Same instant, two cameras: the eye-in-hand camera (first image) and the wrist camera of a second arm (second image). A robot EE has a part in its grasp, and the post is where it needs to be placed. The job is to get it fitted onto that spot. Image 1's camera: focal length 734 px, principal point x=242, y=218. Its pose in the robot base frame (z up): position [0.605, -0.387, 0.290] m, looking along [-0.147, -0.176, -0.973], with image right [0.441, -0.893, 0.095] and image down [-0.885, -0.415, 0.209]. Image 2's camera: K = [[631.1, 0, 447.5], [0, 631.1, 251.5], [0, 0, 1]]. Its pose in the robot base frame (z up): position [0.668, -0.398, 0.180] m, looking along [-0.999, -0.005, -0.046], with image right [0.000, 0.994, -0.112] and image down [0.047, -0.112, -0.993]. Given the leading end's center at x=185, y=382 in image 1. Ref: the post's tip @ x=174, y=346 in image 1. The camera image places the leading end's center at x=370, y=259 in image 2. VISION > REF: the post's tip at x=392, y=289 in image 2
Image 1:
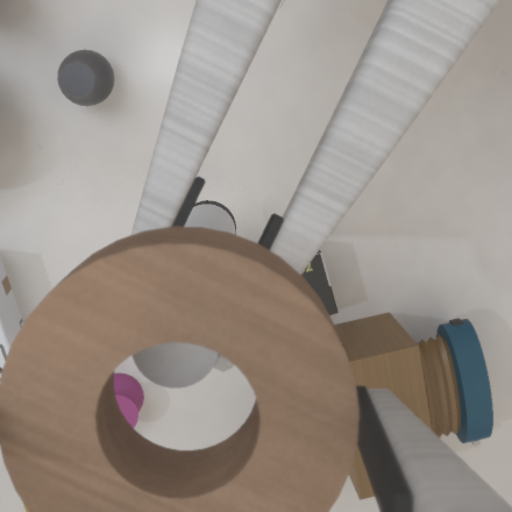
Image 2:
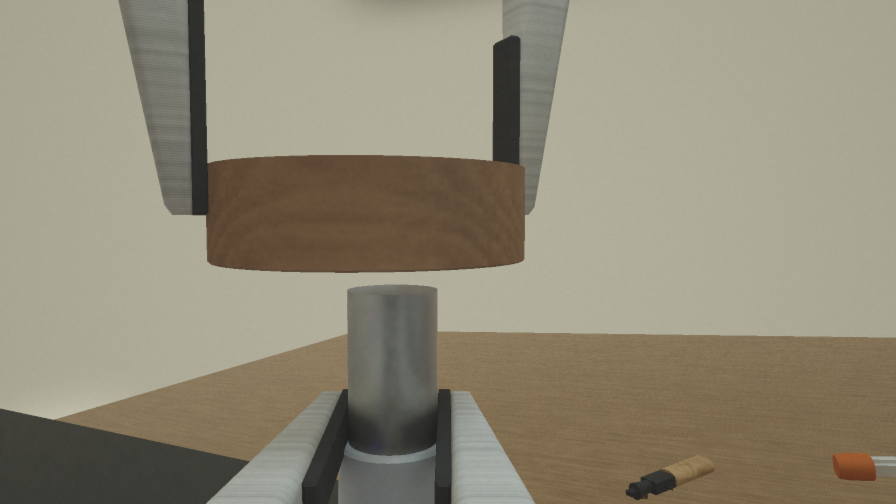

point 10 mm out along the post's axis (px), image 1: x=169, y=366
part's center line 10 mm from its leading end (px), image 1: x=180, y=406
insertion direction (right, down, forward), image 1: [0.00, -0.15, 0.99]
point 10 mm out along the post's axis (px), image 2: x=392, y=230
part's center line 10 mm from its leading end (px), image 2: x=370, y=201
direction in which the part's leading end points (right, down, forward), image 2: [0.00, 1.00, 0.06]
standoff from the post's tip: 4.9 mm
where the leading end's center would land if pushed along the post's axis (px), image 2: x=370, y=287
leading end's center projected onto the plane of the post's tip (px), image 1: x=188, y=372
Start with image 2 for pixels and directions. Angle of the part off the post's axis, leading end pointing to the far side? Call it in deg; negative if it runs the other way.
0
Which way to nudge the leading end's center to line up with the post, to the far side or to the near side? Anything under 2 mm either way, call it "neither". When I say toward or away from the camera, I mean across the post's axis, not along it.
near side
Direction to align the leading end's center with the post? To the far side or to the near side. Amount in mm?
3.6 mm to the near side
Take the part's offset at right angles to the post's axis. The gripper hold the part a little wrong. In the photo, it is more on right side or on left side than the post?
Left side
